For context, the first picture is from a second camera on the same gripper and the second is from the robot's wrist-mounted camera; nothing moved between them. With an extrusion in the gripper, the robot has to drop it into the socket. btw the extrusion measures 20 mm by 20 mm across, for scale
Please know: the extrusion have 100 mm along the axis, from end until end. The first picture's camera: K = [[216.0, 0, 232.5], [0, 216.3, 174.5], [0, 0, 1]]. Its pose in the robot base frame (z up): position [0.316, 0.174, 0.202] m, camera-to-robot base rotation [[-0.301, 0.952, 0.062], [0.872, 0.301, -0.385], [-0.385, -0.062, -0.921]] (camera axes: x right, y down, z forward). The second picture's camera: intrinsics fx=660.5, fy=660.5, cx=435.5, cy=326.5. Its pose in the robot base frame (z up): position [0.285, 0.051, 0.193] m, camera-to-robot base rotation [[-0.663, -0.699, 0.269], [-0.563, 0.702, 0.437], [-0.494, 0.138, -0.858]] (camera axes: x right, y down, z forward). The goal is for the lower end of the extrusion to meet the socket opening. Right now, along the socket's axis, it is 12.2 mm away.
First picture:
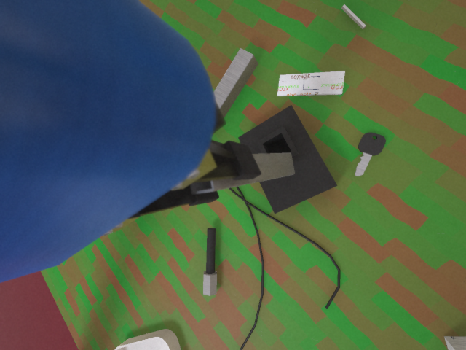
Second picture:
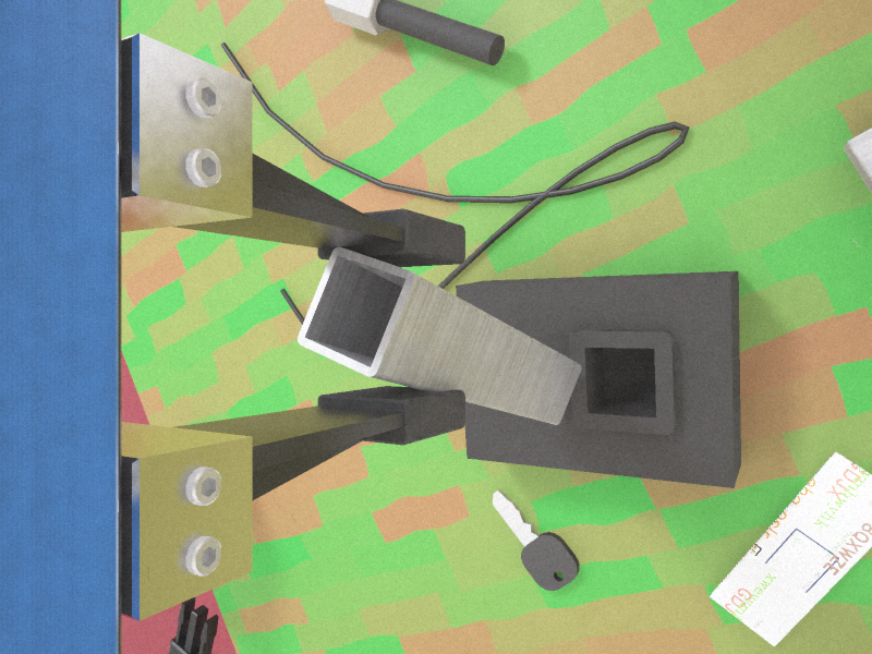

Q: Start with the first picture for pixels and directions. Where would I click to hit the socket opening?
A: (276, 147)

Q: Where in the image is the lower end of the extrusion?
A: (283, 165)

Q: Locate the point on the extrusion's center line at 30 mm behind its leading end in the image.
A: (265, 167)

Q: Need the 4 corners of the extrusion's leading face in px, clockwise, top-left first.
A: (271, 156), (291, 152), (295, 174), (275, 177)

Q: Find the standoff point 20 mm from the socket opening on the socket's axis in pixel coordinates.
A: (272, 143)

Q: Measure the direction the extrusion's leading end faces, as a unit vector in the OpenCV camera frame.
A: [0.65, -0.09, 0.75]

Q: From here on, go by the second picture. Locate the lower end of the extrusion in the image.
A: (542, 384)

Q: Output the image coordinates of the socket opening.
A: (619, 381)

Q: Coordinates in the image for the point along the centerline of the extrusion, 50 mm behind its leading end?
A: (472, 356)

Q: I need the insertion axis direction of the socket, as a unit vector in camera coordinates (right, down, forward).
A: [0.49, -0.14, 0.86]

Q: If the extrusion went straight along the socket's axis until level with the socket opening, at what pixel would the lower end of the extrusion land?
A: (555, 376)

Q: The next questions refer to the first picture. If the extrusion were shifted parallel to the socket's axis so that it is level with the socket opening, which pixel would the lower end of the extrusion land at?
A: (285, 166)

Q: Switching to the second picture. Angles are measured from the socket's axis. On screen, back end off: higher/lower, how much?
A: Higher, 20°

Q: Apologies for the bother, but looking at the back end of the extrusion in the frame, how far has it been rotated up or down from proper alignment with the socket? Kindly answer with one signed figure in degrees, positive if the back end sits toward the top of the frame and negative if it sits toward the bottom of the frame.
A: +20°

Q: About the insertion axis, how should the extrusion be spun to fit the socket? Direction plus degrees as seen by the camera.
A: CCW 18°

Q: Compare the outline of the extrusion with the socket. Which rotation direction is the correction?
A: Counterclockwise

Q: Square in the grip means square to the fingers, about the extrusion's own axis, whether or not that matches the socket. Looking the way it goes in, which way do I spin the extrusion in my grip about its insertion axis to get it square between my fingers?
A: Counterclockwise

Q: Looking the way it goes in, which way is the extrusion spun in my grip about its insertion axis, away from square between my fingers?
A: Clockwise

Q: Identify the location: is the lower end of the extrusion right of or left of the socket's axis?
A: Left

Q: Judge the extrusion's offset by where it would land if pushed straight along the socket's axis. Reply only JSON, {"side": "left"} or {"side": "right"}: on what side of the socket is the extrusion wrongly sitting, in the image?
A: {"side": "left"}

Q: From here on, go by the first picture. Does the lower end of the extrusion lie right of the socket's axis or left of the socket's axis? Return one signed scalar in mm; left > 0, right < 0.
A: -8

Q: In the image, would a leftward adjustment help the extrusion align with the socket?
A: Yes

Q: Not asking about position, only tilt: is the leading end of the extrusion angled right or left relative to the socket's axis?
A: Right
